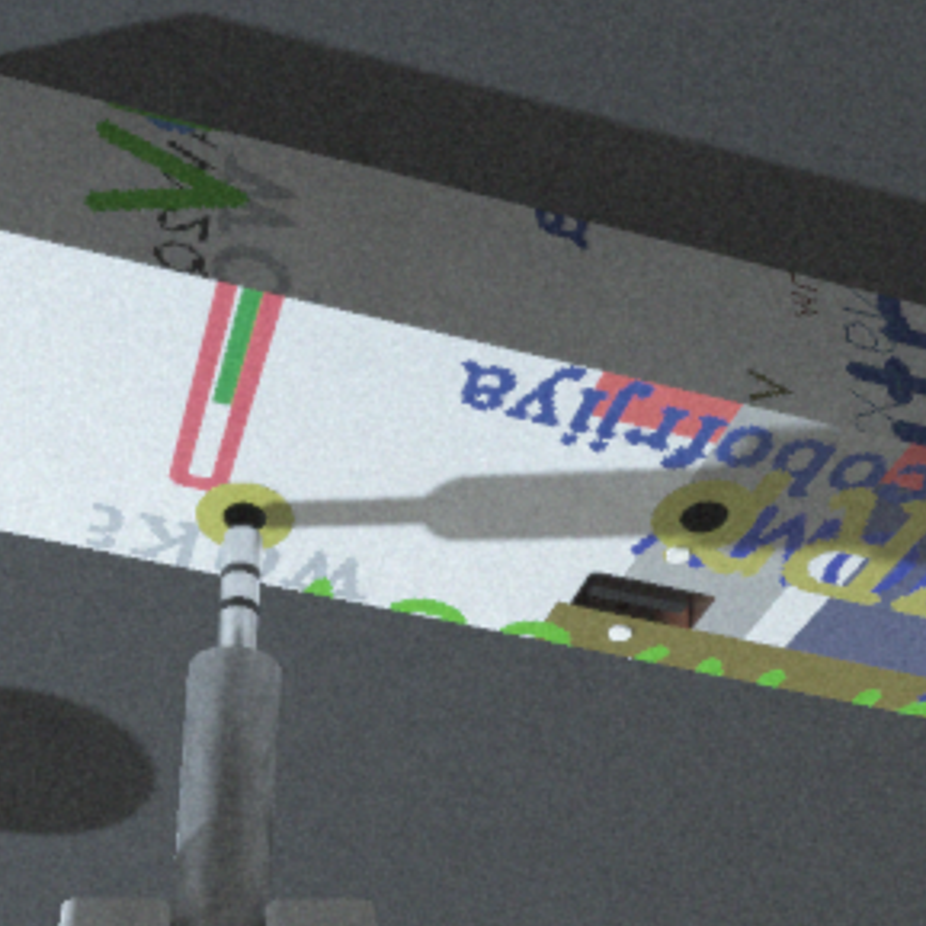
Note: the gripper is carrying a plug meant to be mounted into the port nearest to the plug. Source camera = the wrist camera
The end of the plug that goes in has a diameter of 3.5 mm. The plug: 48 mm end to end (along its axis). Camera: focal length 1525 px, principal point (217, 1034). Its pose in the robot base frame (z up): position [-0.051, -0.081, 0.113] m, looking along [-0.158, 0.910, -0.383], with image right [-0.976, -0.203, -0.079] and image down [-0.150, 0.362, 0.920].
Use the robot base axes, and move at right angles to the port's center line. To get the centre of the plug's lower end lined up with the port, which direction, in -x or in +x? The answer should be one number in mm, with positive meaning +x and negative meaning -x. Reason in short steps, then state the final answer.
Move right ≈ 0.0 mm, along [-0.99, -0.16, 0.00]
Move away from the camera ≈ 0.0 mm, along [-0.16, 0.99, 0.00]
x: 0.0 × -0.99 + 0.0 × -0.16 = 0.0 mm
=> 0.0

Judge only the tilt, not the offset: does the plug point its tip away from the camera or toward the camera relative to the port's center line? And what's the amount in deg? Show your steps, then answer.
If it were straight, the plug would be seen about 49° from end-on
It's seen about 55° from end-on
Its tail end leans 55 - 49 = 6° away from the camera, so its tip points toward the camera
=> toward, 6 deg

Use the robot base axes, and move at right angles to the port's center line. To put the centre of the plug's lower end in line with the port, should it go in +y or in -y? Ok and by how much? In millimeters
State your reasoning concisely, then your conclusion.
Move right ≈ 0.0 mm, along [-0.99, -0.16, 0.00]
Move away from the camera ≈ 0.0 mm, along [-0.16, 0.99, 0.00]
y: 0.0 × -0.16 + 0.0 × 0.99 = 0.0 mm
=> 0.0 mm

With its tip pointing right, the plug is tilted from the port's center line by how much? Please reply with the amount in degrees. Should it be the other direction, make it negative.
-1

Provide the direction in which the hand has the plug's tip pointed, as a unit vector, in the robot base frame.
[0.04, -0.09, -1.00]

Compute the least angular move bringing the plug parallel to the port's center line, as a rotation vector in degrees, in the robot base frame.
[5, 2, 0]

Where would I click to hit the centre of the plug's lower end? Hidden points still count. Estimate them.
(243, 533)

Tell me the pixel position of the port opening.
(244, 517)

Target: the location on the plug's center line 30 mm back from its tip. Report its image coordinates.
(224, 837)

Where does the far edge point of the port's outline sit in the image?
(243, 533)

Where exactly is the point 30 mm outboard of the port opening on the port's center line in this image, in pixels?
(218, 802)

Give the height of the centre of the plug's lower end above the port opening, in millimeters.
1.8 mm

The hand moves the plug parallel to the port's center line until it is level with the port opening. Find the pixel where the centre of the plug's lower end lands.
(244, 517)

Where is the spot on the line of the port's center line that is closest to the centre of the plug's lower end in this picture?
(243, 533)
